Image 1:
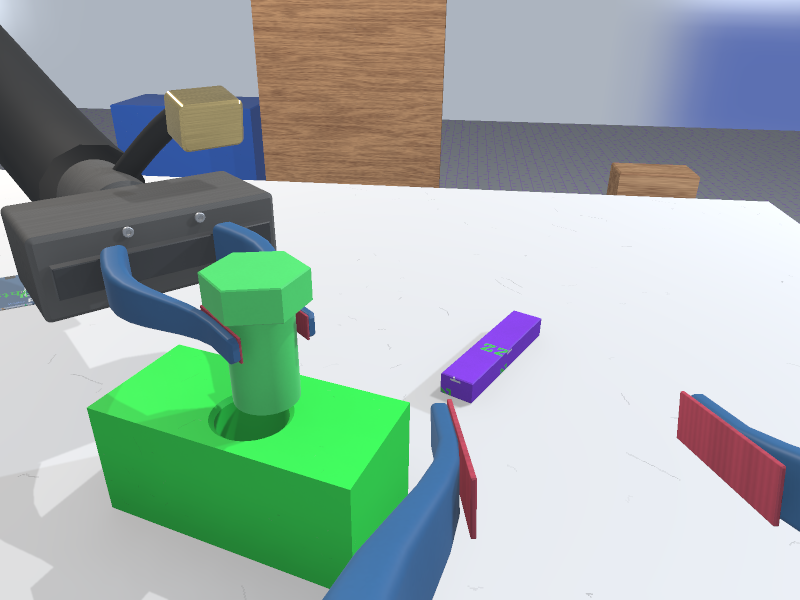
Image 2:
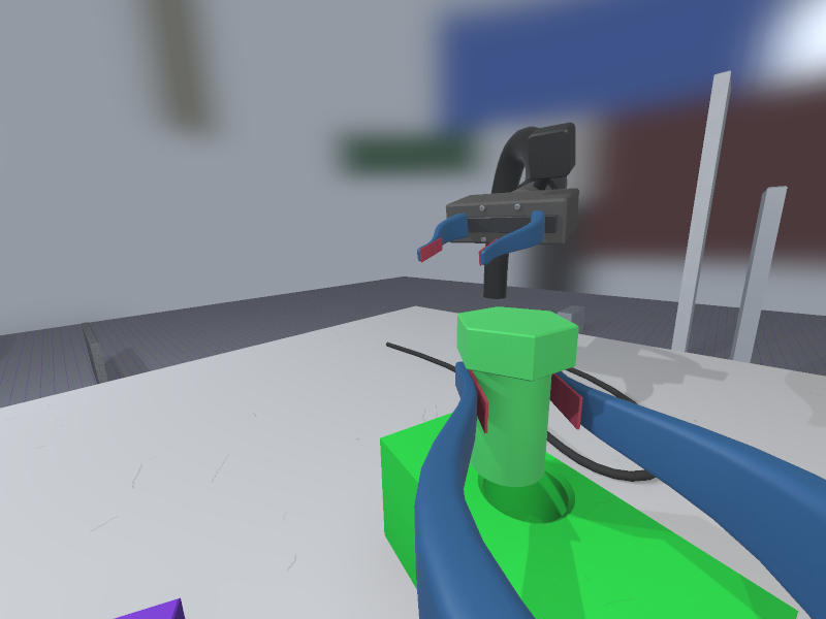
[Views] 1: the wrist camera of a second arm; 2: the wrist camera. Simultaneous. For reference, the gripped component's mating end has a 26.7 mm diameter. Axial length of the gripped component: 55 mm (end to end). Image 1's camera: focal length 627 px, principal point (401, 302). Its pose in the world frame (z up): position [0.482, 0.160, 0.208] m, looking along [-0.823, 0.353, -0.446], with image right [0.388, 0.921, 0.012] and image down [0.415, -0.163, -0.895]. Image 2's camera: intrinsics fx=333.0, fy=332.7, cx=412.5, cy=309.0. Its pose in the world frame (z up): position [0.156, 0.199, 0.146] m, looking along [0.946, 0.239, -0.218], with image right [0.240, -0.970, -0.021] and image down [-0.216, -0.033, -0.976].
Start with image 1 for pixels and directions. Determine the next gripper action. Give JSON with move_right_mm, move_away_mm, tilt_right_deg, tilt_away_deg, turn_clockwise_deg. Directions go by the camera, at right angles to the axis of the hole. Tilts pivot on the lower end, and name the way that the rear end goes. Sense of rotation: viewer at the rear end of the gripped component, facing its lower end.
{"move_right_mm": -6.9, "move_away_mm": 0.2, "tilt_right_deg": 0, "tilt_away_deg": 0, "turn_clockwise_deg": 0}
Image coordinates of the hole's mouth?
(251, 414)
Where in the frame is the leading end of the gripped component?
(267, 395)
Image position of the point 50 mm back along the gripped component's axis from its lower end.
(256, 281)
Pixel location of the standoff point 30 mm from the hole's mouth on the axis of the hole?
(244, 350)
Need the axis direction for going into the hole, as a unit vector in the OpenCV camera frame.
[-0.01, 0.89, 0.45]
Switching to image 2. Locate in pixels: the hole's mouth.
(524, 484)
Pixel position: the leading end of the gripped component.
(506, 460)
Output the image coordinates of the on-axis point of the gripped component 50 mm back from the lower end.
(512, 332)
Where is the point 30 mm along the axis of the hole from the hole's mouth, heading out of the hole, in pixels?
(528, 411)
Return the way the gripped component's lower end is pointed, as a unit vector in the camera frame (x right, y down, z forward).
[0.02, 0.98, 0.22]
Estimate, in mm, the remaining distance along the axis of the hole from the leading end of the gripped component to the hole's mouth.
8 mm
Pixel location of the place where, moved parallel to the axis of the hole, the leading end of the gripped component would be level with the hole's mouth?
(505, 479)
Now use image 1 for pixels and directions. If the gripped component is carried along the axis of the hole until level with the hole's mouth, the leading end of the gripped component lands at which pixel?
(269, 412)
